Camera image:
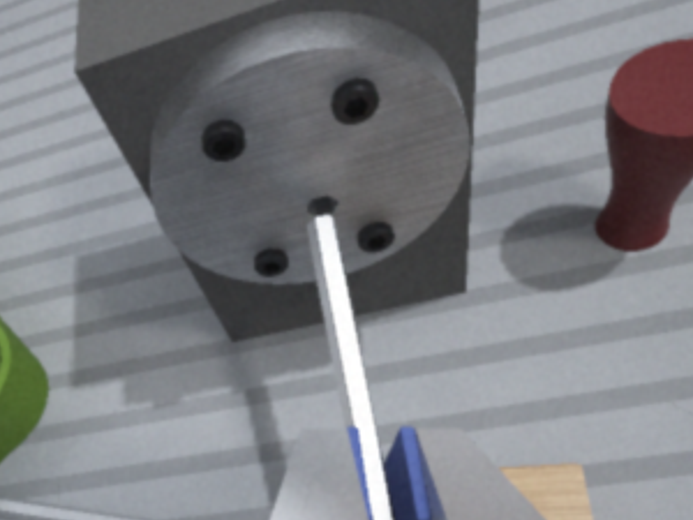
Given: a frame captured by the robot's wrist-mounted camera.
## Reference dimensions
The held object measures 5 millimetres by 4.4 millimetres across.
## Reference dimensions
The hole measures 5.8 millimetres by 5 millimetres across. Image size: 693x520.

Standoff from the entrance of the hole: 3.1 mm

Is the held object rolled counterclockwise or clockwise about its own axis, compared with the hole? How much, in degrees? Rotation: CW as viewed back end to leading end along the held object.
Unclear from this view: somewhere between 24° clockwise and 4° counterclockwise. I'd look again from closer, or from another side.
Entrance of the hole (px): [322, 207]

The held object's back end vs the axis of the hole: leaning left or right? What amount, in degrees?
Right, 1°
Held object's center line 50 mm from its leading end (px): [377, 511]

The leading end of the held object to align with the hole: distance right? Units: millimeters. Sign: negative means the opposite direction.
0.7

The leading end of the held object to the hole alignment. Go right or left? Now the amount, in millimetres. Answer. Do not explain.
Right, 0.7 mm

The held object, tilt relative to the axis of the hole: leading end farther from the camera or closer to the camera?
Closer

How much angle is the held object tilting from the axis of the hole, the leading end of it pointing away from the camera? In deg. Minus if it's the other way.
-12

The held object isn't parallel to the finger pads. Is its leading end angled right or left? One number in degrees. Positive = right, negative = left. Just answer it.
-7
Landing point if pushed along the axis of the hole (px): [318, 207]
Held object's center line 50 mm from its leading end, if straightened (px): [366, 499]
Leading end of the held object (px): [320, 221]
